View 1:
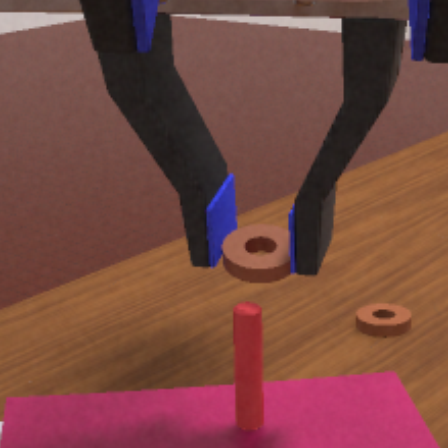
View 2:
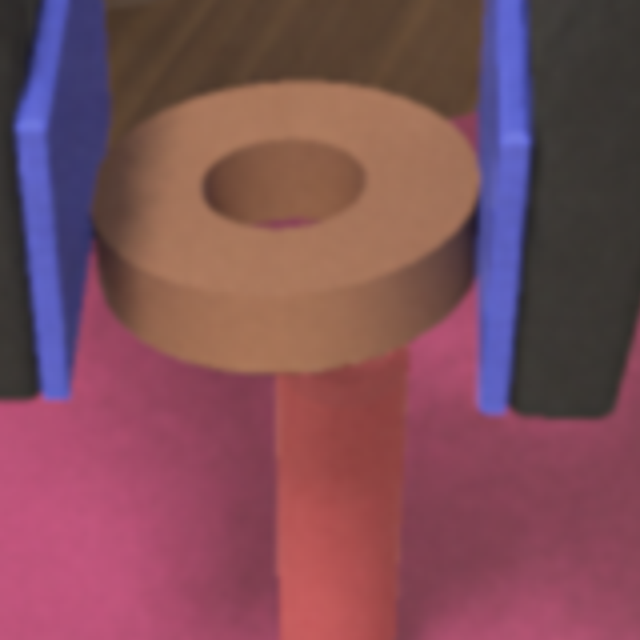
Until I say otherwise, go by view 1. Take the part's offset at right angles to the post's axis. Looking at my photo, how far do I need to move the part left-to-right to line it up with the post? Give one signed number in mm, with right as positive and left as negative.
-4 mm
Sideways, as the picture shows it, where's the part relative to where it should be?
Too far right
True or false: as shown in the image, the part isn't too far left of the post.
True
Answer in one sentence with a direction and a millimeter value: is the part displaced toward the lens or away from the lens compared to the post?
It is displaced 3 mm away from the lens.
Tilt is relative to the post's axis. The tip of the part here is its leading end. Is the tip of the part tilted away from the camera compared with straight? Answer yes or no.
yes
